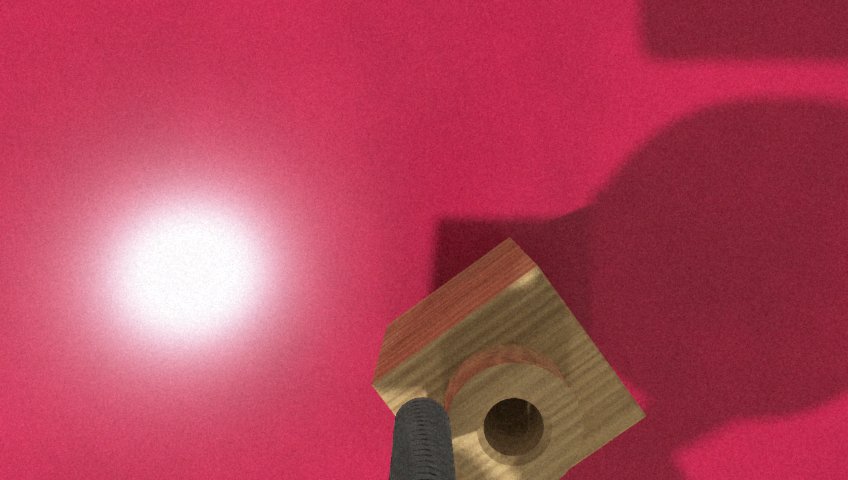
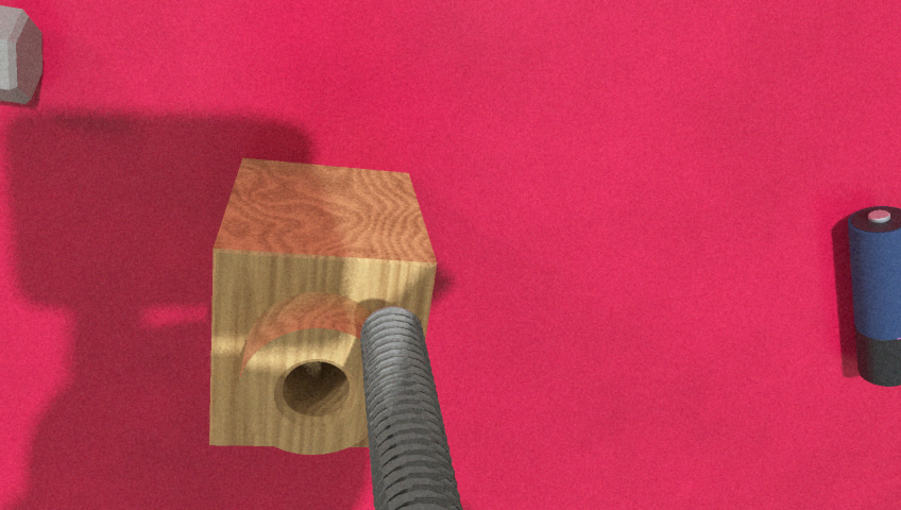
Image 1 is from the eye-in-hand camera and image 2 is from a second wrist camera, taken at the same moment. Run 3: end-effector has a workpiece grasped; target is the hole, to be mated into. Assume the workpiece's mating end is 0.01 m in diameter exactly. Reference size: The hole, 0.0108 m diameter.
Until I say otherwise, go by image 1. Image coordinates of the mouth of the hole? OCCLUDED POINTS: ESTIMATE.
(514, 429)
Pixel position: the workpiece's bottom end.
(422, 422)
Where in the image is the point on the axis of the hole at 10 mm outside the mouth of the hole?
(521, 453)
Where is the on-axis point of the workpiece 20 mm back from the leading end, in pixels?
(422, 471)
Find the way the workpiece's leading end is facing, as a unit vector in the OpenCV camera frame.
[-0.01, -0.10, 1.00]
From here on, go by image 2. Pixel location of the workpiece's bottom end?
(391, 331)
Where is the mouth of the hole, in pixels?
(316, 394)
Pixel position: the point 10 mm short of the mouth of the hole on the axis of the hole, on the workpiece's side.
(315, 433)
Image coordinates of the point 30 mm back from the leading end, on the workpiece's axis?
(411, 461)
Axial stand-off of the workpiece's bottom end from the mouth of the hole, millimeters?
0 mm
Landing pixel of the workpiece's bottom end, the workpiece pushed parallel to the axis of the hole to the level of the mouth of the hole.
(391, 331)
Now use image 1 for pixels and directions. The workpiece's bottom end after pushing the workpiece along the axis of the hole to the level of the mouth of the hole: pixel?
(422, 422)
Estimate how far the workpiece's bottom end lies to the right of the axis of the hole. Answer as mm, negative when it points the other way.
-16
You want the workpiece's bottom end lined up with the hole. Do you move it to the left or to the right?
right
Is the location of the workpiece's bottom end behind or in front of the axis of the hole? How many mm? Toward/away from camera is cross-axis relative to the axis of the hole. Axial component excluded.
in front, 4 mm
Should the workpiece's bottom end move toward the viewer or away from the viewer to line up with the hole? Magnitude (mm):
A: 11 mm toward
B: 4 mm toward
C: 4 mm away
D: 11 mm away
C
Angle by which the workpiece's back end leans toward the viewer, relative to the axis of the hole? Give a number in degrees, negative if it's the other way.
0.6
